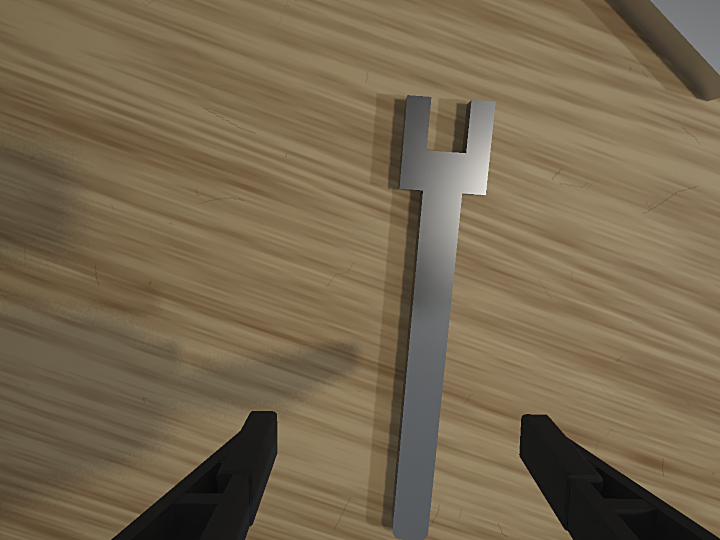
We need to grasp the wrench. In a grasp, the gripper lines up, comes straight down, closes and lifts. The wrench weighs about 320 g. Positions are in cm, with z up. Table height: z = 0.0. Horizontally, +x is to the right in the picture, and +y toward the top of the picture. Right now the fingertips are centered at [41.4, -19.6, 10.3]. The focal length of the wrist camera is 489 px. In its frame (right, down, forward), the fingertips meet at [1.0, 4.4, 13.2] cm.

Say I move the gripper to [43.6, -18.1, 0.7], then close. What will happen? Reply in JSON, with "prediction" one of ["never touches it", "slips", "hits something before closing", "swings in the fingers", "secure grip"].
{"prediction": "secure grip"}

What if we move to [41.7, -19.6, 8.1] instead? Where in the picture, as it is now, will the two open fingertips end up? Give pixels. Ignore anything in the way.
[299, 399] and [506, 401]

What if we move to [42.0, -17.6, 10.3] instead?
[299, 359] and [547, 362]
